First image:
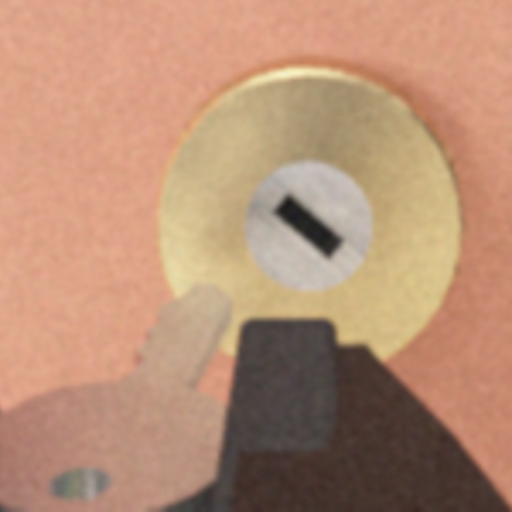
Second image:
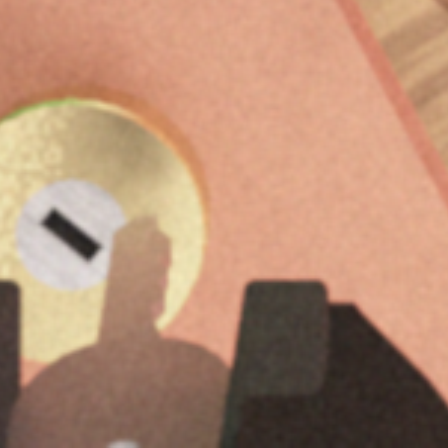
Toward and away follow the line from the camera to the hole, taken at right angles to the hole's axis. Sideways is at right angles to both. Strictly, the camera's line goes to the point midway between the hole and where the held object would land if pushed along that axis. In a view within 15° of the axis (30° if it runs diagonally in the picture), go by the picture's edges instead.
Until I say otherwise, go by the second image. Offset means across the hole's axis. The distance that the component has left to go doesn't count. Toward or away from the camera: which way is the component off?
Toward the camera
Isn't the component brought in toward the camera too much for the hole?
Yes
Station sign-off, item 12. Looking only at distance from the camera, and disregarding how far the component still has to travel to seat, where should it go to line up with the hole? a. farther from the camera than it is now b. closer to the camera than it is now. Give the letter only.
a
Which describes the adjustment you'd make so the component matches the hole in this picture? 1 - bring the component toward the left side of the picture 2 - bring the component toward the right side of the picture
1
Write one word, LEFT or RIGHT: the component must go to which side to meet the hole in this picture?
LEFT
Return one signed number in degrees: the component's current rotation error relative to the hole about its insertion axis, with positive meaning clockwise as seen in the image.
-39
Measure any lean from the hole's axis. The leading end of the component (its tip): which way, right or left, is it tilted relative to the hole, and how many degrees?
Left, 6°
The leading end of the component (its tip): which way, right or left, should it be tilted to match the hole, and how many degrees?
Right, 6°
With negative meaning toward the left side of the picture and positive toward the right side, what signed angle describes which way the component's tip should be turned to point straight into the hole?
+6°
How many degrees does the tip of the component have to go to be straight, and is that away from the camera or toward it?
2°, away from the camera
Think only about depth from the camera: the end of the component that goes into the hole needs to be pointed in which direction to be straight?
Away from the camera
